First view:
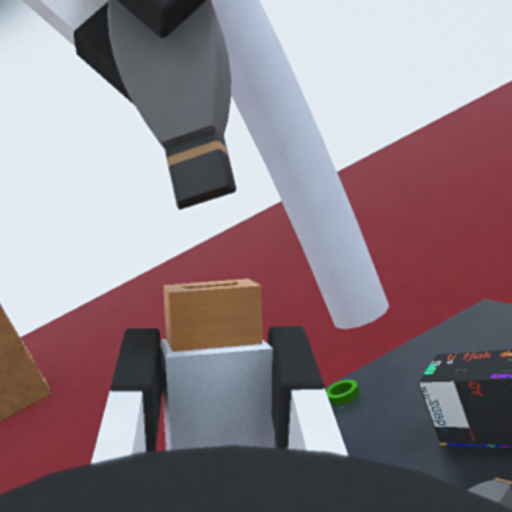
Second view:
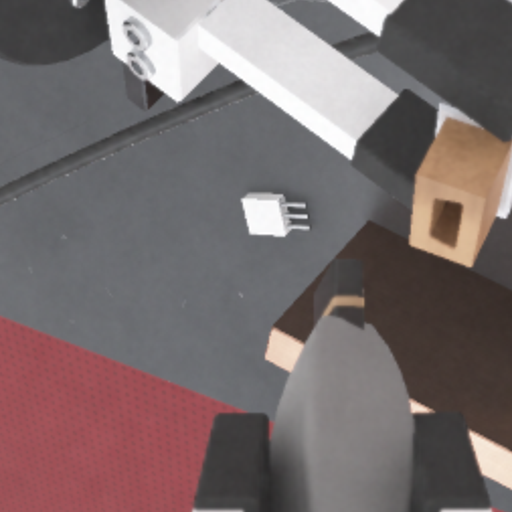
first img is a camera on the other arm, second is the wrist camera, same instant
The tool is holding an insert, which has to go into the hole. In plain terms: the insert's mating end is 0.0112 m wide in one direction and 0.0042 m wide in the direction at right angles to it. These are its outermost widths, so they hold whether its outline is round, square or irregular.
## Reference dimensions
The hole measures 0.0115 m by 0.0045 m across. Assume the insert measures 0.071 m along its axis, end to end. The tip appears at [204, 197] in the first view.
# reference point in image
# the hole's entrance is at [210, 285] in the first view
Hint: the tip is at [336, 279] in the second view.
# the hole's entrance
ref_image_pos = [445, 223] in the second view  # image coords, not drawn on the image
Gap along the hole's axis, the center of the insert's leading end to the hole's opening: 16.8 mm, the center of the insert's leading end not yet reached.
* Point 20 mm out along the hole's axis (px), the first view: [205, 180]
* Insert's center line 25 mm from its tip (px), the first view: [176, 71]
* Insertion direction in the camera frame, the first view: [0.06, 0.97, 0.24]
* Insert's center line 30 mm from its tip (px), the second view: [338, 460]
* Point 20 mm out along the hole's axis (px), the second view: [392, 328]
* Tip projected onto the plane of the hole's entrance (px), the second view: [382, 192]
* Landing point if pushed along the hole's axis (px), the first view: [209, 293]

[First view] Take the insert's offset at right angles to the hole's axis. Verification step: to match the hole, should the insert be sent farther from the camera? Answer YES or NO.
YES

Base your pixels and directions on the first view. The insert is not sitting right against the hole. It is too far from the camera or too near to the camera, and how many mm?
Too near to the camera, by 10.6 mm.

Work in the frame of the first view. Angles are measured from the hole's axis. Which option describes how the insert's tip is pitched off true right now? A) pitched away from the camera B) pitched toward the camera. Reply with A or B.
B

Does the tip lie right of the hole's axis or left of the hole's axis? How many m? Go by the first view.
Left, 0.0003 m

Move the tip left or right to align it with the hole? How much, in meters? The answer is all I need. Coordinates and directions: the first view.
Right, 0.0003 m

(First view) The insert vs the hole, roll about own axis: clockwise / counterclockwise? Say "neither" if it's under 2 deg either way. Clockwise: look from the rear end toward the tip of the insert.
Clockwise

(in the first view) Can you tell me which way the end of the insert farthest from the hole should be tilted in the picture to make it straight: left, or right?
Right

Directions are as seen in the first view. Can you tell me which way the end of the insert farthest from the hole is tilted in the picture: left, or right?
Left

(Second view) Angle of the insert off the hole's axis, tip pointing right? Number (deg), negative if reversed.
-23

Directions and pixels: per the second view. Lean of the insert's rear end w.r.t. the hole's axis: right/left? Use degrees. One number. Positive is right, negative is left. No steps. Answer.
23
